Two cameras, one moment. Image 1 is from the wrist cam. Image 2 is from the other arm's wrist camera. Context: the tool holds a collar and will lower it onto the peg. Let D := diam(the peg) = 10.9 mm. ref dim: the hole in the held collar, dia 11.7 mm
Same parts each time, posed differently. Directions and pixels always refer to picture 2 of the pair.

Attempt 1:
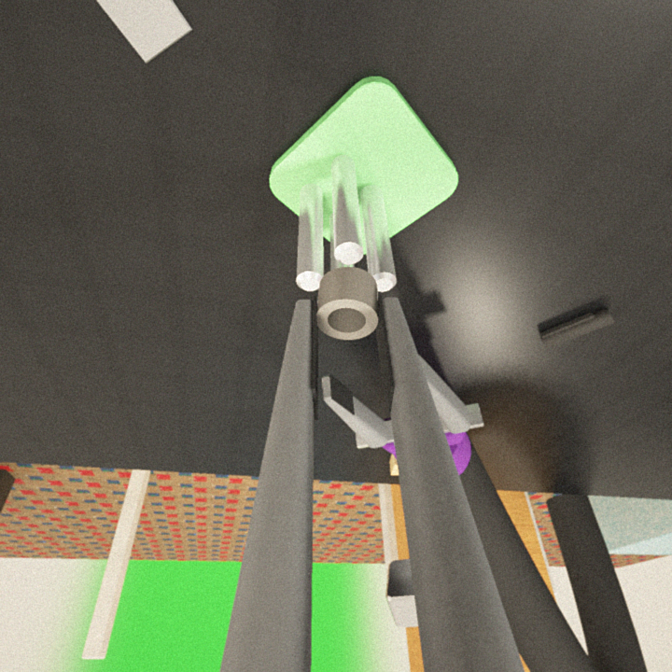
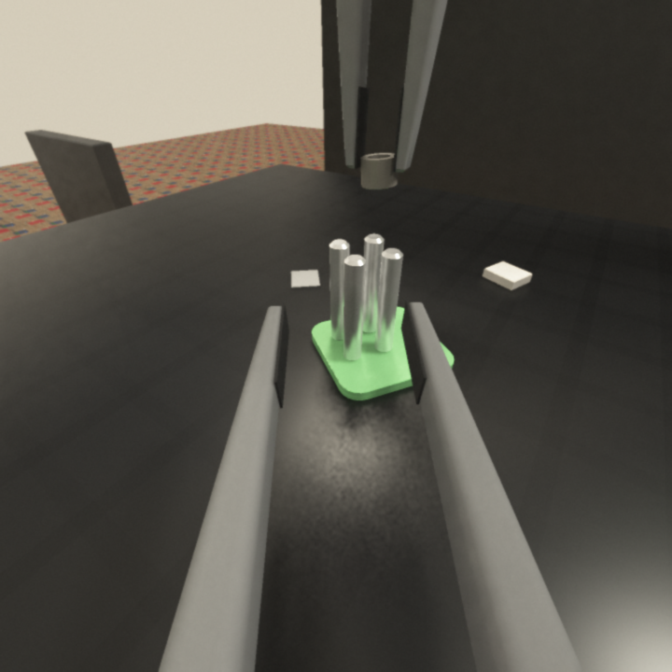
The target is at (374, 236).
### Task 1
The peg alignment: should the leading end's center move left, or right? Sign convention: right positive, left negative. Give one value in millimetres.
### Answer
-1
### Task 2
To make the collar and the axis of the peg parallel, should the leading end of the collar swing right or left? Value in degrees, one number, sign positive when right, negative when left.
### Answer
-4
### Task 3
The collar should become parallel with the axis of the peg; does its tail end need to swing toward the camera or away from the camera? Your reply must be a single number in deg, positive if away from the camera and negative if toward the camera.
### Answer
-2
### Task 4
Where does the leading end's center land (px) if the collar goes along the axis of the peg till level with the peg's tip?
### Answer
(376, 230)
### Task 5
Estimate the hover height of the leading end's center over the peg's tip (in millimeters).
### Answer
25 mm

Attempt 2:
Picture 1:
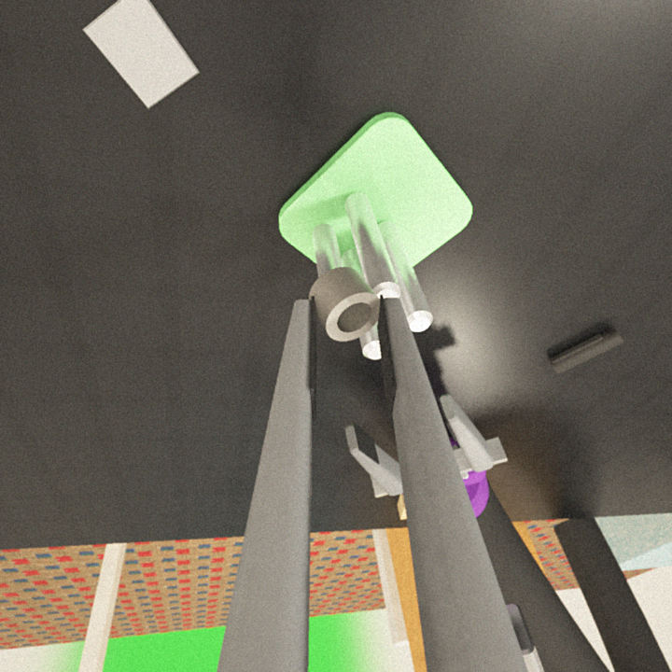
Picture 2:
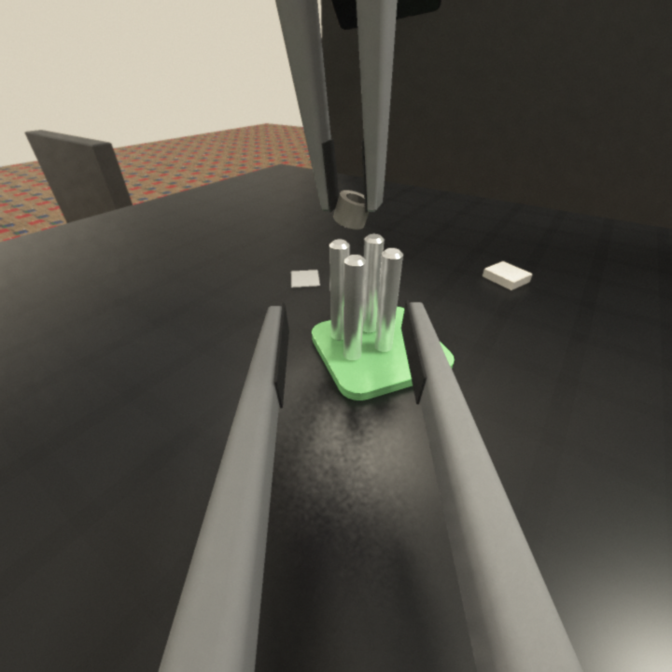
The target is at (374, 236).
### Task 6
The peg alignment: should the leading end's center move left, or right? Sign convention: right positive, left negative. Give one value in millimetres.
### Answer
15
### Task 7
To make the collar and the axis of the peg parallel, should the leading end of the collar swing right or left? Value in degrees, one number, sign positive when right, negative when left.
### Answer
17
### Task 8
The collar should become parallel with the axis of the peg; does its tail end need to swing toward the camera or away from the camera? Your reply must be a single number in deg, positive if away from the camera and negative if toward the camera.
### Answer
4
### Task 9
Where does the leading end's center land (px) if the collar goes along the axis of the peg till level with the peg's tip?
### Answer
(348, 227)
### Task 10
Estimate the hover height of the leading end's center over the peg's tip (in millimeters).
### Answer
4 mm

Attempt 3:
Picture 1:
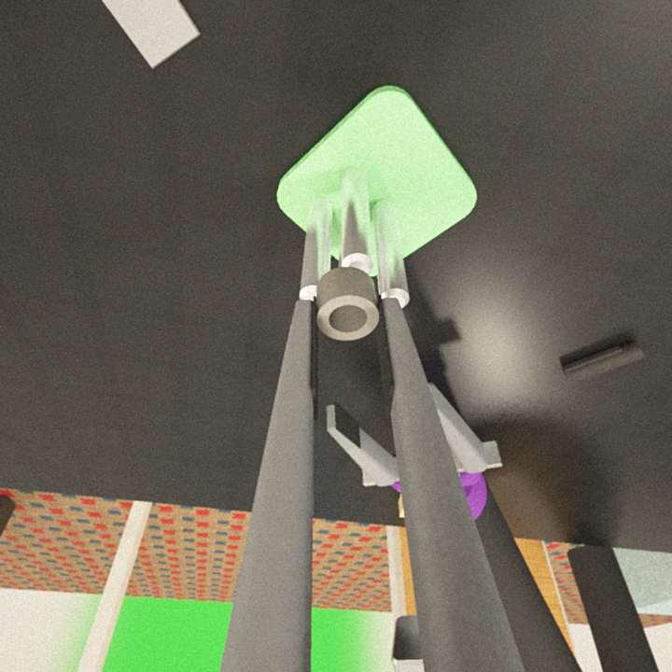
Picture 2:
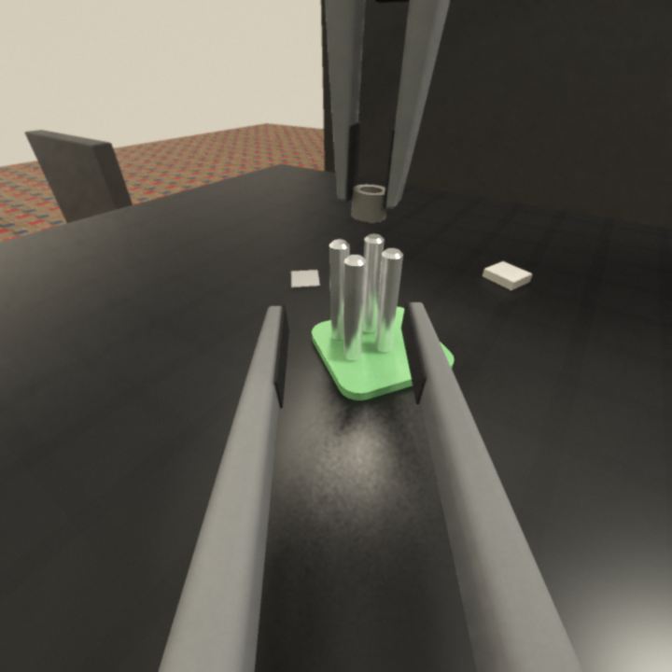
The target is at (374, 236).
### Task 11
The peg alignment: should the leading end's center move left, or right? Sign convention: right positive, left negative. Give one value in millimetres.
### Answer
4
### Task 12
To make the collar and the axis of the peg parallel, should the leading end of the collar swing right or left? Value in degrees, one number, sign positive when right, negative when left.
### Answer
3
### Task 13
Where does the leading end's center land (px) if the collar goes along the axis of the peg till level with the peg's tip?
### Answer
(367, 235)
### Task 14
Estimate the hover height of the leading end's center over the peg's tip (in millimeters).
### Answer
11 mm
